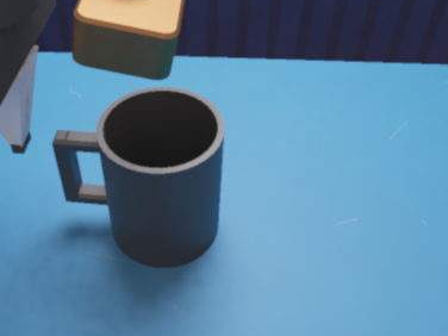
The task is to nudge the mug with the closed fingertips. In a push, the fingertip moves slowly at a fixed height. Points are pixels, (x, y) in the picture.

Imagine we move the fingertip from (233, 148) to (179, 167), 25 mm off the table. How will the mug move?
It slides, and turns counterclockwise by about 20° (seen from above).
